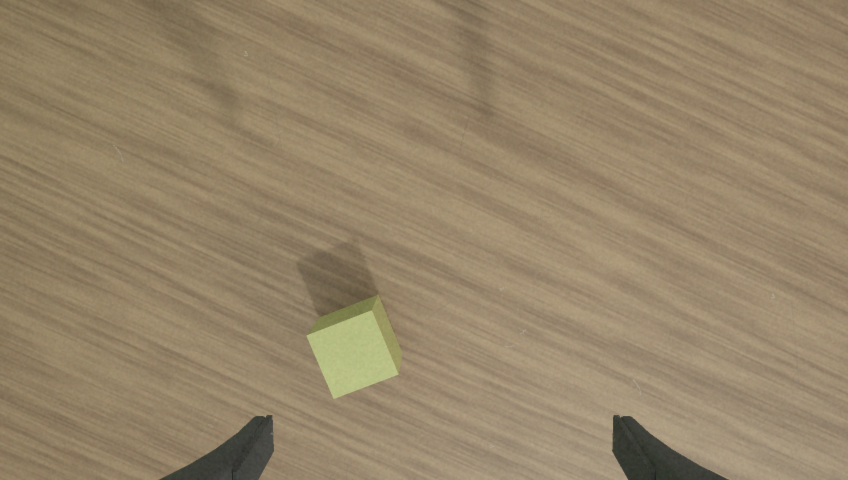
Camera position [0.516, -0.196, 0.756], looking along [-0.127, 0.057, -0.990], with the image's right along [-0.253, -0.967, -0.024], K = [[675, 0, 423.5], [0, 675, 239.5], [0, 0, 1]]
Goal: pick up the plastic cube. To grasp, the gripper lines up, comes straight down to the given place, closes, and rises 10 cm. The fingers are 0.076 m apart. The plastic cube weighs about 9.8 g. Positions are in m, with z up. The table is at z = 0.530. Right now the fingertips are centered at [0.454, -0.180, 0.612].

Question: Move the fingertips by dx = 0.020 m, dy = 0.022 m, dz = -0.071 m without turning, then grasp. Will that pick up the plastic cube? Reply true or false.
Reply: false

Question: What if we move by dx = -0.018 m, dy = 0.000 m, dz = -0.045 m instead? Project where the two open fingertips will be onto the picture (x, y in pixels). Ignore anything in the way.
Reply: [327, 425] and [587, 425]

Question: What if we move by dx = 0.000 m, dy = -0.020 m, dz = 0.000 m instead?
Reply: [358, 412] and [701, 412]

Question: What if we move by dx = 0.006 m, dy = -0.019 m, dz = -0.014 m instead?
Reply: [356, 369] and [670, 368]

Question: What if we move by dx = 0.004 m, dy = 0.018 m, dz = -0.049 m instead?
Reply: [253, 365] and [508, 364]

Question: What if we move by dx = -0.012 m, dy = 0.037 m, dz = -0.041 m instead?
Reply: [200, 441] and [461, 441]

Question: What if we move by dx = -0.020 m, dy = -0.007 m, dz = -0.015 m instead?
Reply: [339, 475] and [643, 475]
